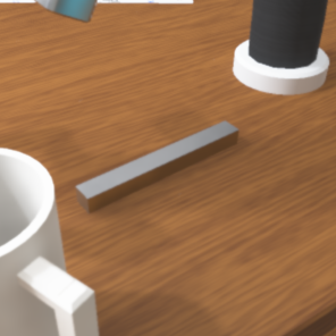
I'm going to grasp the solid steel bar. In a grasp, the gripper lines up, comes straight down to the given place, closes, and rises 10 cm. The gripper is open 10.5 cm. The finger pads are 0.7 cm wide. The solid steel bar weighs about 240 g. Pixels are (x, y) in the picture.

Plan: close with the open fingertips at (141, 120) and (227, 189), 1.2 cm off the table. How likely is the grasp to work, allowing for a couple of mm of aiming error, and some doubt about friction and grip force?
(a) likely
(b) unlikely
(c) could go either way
c
